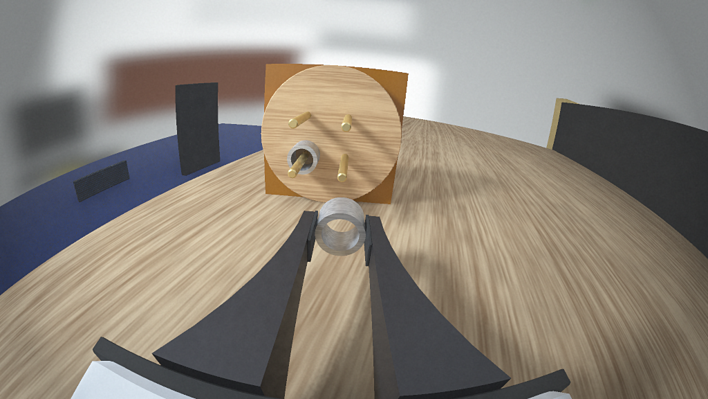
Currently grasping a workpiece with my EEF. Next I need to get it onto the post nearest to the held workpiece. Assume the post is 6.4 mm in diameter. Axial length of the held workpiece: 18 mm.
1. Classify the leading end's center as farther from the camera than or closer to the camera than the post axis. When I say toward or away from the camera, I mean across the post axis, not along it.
farther
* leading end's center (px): (341, 217)
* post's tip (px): (342, 178)
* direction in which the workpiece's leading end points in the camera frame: [-0.01, -0.42, 0.91]
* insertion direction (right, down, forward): [0.00, -0.41, 0.91]
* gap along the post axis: 36 mm
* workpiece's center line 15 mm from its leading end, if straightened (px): (340, 232)
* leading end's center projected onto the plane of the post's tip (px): (344, 191)
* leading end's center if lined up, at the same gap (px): (338, 201)
